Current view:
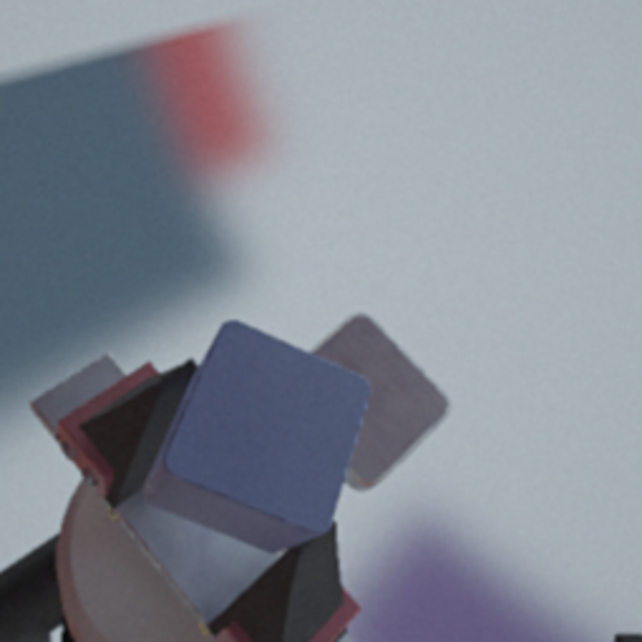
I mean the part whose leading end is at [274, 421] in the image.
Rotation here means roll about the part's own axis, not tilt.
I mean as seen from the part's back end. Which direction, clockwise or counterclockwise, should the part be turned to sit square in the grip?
Counterclockwise
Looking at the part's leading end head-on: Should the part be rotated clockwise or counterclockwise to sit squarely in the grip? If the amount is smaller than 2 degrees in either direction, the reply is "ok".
Clockwise
